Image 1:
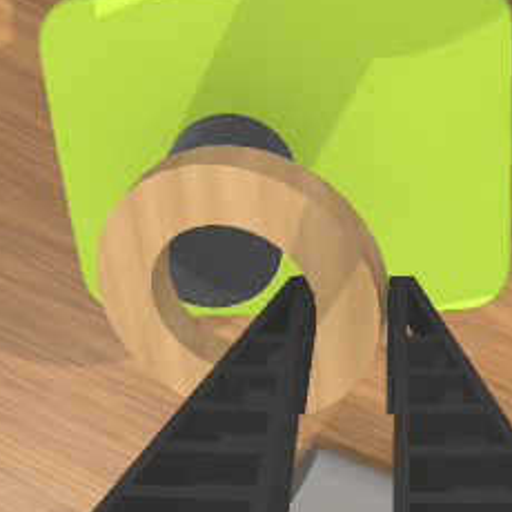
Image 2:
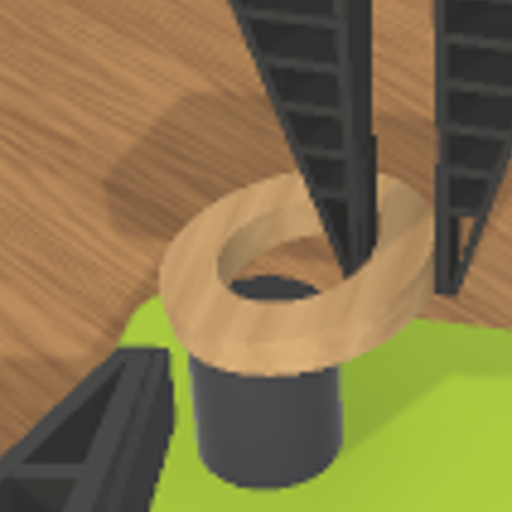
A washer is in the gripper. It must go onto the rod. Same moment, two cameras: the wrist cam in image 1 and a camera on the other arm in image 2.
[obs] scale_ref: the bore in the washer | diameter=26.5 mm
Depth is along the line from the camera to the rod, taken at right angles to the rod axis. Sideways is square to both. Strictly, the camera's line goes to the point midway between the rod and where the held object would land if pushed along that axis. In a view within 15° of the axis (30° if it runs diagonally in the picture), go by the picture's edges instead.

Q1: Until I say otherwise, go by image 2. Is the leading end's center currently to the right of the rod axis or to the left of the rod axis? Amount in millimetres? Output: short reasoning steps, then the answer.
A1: Leading end at (306, 283), rod at (262, 323)
Gap along the axis ≈ 10.5 mm
Pushed straight on, it lands at (308, 332)
Its miss has a component of 46.1 px right
Scale that way ≈ 6.02 px/mm
Offset = 46.1 / 6.02 = 7.7 mm
Answer: 7.7 mm right
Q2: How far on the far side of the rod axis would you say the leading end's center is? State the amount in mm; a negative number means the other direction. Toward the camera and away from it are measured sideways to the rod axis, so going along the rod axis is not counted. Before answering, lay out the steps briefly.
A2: Image 2: leading end at (306, 283), rod at (262, 323)
Image 1: leading end at (246, 278), rod at (206, 243)
Let g be the gap along the axis, d the offset away from image 2's camera, and s the offset to the right in image 2
s ≈ 7.7 mm
In image 2 it looks 5.9 mm out along the axis: 0.76 g + 0.65 d - 0.01 s = 5.9
In image 1 it looks 2.9 mm out along the axis: 0.52 g - 0.63 d - 0.57 s = 2.9
Solving: g = 10.4 mm, d = -3.0 mm
Answer: -3.0
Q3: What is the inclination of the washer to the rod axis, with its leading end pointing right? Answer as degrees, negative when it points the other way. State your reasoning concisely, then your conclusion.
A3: Leading end at (306, 283)
10 mm back along its center line: (292, 235)
If it were straight, that would be at (303, 235)
The difference has a component of 11.1 px left
At about 6.27 px/mm, that's 11.1 / 6.27 = 1.8 mm
Its tail end leans asin(1.8 / 10) = 10° that way, so its leading end points right
Answer: 10
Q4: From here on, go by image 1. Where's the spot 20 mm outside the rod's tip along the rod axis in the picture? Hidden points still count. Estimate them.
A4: (182, 308)
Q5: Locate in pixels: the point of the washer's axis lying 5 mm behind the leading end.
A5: (235, 295)
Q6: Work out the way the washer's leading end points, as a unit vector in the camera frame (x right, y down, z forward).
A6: [0.18, -0.46, 0.87]
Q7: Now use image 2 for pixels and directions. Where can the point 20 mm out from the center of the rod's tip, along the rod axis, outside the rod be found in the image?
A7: (255, 229)
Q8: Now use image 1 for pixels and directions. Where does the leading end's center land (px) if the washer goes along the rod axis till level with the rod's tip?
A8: (255, 245)
